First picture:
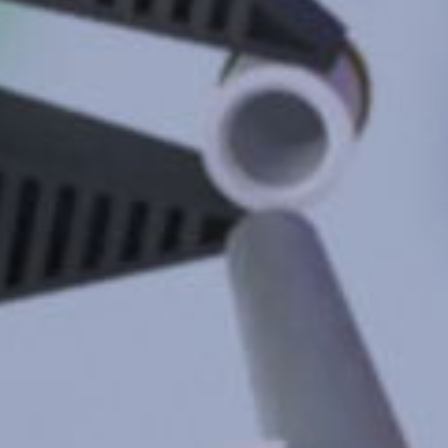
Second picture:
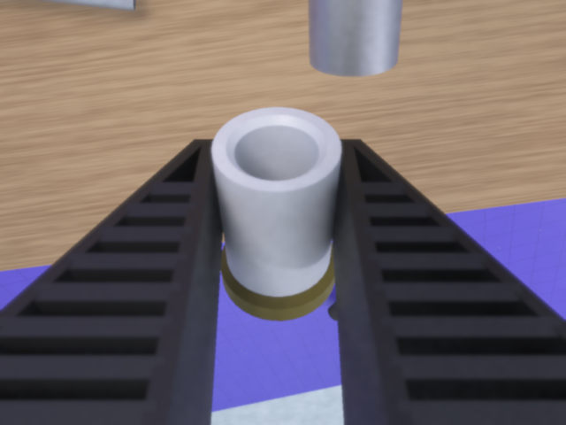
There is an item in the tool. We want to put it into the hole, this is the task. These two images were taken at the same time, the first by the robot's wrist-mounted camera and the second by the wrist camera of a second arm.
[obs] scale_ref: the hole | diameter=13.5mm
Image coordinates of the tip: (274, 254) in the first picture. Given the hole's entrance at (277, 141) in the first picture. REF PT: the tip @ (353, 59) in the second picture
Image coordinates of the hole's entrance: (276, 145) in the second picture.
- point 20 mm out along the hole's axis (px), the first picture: (262, 180)
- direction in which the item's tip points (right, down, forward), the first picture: [-0.15, -0.30, 0.94]
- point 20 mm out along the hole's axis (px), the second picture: (274, 24)
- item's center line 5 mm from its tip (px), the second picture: (354, 23)
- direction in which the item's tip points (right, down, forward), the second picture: [0.06, 0.81, 0.59]
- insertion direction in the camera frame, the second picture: [0.01, 0.69, 0.72]
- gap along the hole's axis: 12.9 mm
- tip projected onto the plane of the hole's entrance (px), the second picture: (345, 131)
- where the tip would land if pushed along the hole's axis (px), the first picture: (283, 225)

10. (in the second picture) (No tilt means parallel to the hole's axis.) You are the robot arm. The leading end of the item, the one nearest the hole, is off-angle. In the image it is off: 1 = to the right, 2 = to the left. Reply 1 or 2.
1

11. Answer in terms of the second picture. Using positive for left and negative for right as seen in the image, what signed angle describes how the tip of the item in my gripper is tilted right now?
-3°

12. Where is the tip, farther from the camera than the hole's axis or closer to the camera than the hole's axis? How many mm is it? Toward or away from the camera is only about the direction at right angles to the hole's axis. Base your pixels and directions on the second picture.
farther, 4.2 mm

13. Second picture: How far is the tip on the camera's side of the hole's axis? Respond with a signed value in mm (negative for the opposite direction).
-4.2

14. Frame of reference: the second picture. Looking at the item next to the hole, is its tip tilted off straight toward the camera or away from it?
Its tip is tilted off toward the camera.

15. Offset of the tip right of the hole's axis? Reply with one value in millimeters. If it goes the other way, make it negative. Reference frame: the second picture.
10.8

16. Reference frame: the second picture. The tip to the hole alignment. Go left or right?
left
